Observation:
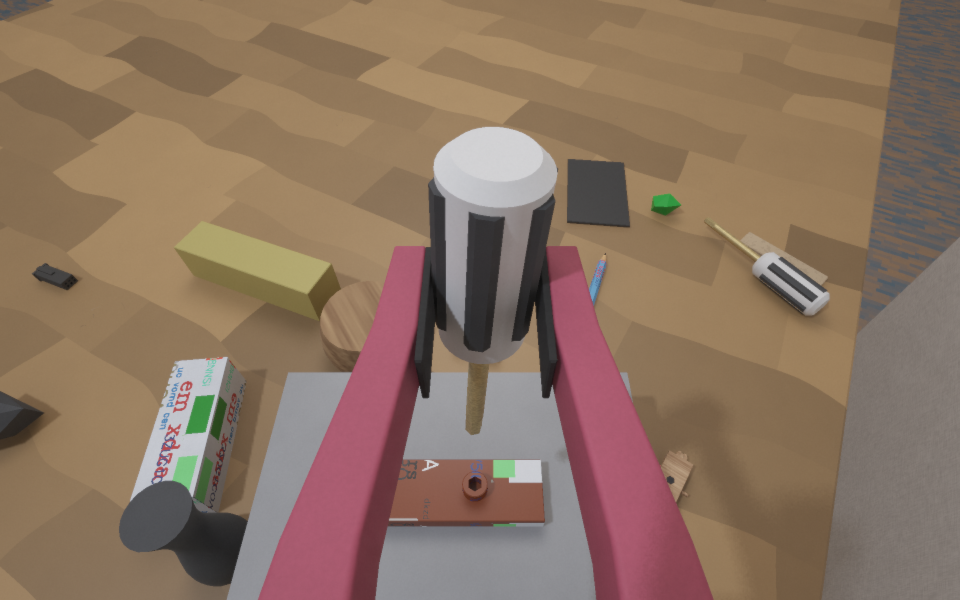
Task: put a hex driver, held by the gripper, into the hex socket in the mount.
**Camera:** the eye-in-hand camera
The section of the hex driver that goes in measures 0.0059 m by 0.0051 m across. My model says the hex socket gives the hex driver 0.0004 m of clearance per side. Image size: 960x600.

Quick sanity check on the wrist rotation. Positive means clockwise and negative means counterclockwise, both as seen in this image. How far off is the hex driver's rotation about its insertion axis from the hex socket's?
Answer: 16°
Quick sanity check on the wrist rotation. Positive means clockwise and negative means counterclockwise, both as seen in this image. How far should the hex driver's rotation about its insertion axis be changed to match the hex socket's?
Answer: -16°
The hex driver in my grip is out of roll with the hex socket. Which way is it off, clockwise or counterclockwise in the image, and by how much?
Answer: Clockwise, by 16°.
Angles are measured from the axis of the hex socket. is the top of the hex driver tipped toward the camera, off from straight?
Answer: no
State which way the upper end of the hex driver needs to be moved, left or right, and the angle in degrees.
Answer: Left, 3 degrees
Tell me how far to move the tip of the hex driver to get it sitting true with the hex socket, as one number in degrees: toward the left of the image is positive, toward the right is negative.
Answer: -3°
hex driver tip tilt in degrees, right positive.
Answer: -3
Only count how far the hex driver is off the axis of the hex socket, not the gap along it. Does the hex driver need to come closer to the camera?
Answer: No.
